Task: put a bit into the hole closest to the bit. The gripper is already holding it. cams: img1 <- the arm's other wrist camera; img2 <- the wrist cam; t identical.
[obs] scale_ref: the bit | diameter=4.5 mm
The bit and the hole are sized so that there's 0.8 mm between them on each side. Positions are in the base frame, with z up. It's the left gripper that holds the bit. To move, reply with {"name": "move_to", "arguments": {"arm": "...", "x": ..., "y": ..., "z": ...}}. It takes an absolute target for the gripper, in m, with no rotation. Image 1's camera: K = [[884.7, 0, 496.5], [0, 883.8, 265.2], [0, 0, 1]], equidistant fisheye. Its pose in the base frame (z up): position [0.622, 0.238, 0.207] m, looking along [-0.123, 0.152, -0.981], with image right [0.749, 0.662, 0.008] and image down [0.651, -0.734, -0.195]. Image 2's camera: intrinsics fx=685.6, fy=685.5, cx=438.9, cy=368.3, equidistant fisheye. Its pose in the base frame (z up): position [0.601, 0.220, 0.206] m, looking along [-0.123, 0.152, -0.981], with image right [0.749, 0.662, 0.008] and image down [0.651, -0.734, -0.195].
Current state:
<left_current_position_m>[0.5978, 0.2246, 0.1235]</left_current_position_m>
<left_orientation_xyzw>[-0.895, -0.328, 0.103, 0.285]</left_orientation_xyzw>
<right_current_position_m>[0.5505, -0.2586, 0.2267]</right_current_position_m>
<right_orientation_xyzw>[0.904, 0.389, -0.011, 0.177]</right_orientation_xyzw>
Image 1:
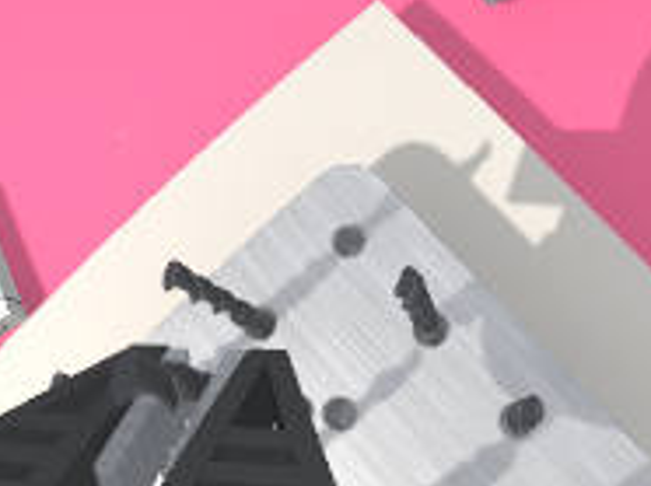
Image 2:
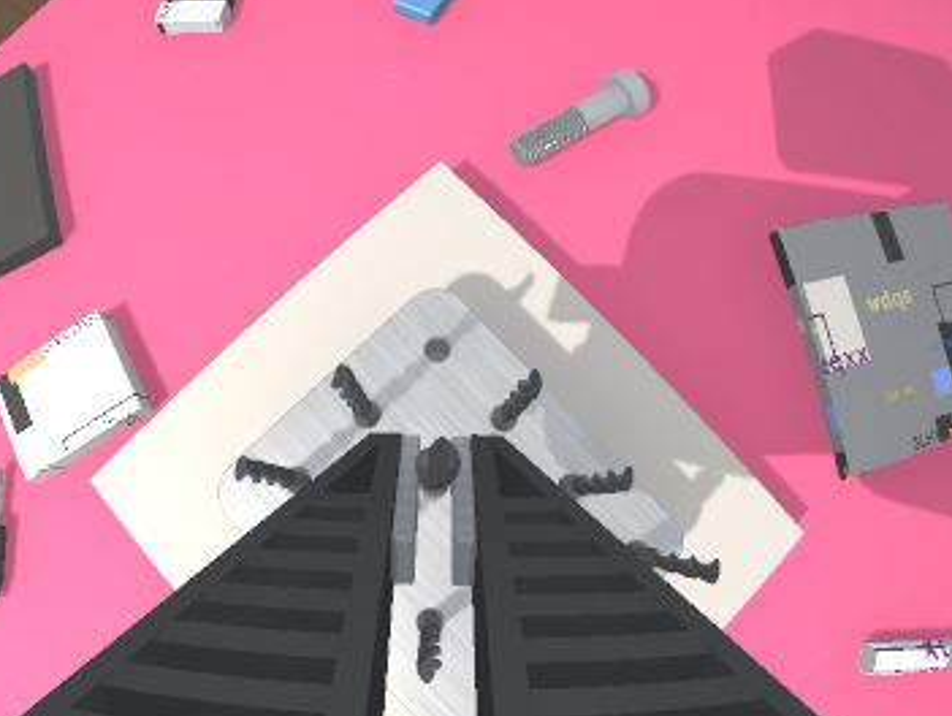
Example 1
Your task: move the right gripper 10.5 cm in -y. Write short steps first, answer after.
Now at [0.5505, -0.2586, 0.2267]
Move by [0.0000, -0.1050, 0.0000]
x: 0.5505 + 0.0000 = 0.5505
y: -0.2586 - 0.1050 = -0.3636
z: 0.2267 + 0.0000 = 0.2267
Answer: {"name": "move_to", "arguments": {"arm": "right", "x": 0.5505, "y": -0.3636, "z": 0.2267}}
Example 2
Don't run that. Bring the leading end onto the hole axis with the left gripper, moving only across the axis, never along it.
{"name": "move_to", "arguments": {"arm": "left", "x": 0.5974, "y": 0.2251, "z": 0.1235}}
